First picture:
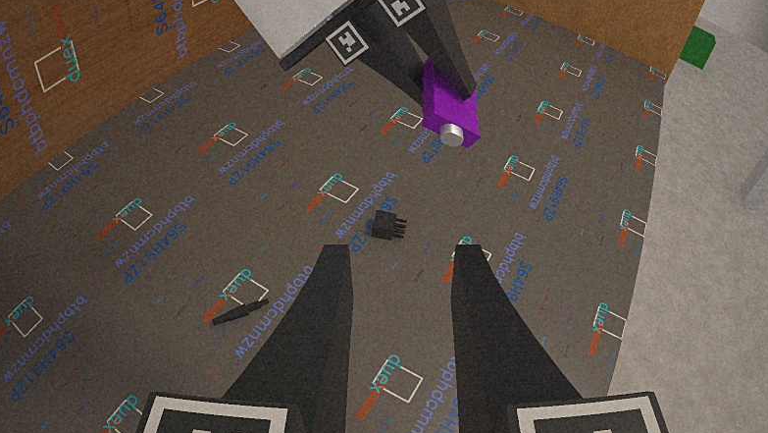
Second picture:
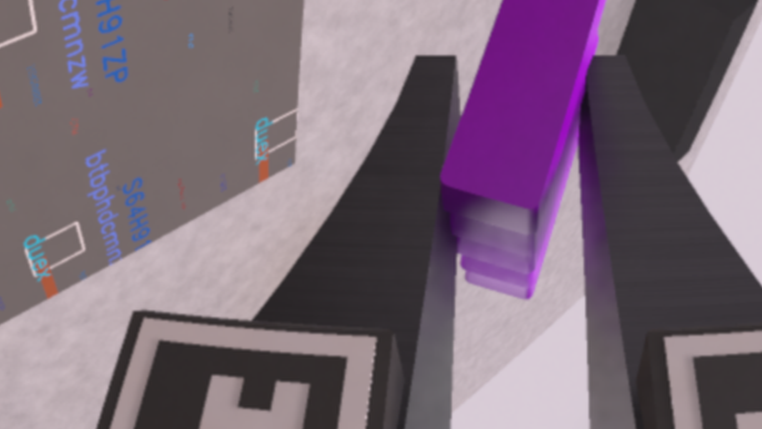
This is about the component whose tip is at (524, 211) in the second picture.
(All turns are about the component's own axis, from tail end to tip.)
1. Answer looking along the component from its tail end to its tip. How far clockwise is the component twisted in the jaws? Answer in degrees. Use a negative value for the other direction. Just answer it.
17
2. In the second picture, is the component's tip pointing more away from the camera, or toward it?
away
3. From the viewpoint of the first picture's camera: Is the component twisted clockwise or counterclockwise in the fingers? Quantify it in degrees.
counterclockwise, 17 degrees
